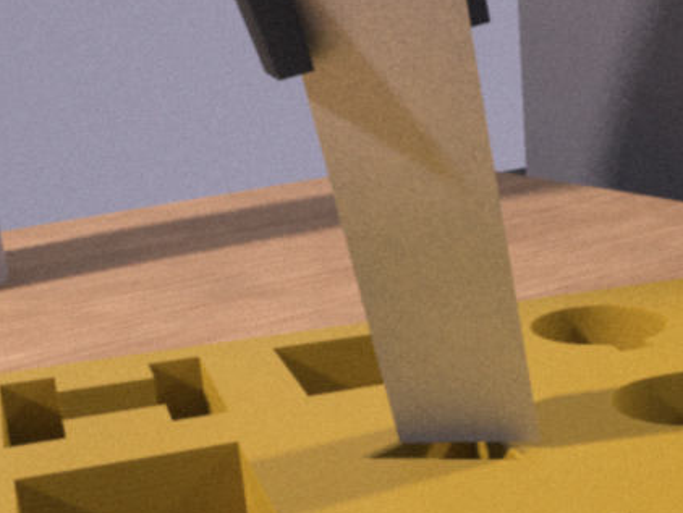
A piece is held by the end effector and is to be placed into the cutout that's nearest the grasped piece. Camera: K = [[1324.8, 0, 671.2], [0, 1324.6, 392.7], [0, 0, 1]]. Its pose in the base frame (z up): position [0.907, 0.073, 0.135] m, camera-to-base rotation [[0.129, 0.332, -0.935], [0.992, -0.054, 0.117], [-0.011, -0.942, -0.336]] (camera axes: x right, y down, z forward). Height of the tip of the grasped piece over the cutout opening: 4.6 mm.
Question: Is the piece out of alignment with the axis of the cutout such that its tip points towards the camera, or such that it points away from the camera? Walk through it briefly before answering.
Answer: If it were straight, the piece would be seen about 70° from end-on
It's seen about 48° from end-on
Its top leans 70 - 48 = 22° towards the camera, so its tip points away from the camera
Answer: away
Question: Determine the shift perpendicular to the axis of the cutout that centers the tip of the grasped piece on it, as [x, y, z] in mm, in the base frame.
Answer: [2.8, -5.9, 0.0]
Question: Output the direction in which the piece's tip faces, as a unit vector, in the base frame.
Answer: [-0.37, 0.09, -0.92]
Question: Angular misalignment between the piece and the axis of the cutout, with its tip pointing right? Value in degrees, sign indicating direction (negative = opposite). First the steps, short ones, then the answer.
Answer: Tip at (476, 417)
50 mm back along its center line: (441, 246)
If it were straight, that would be at (463, 209)
The difference has a component of 24.9 px left
At about 4.63 px/mm, that's 24.9 / 4.63 = 5.4 mm
Its top leans asin(5.4 / 50) = 6° that way, so its tip points right
Answer: 6
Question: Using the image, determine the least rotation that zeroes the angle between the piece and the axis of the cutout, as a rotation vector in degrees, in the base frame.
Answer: [-5, -22, 0]
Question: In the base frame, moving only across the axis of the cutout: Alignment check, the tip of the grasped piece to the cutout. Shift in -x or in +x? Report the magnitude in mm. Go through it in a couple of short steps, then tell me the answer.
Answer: Move right ≈ -6.0 mm, along [-0.04, 1.00, 0.00]
Move away from the camera ≈ -2.6 mm, along [-1.00, -0.04, 0.00]
x: -6.0 × -0.04 + -2.6 × -1.0 = 2.8 mm
Answer: 2.8 mm +x
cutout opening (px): (452, 441)
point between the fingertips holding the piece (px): (377, 47)
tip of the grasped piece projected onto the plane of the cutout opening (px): (478, 435)
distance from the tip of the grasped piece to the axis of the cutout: 6.5 mm
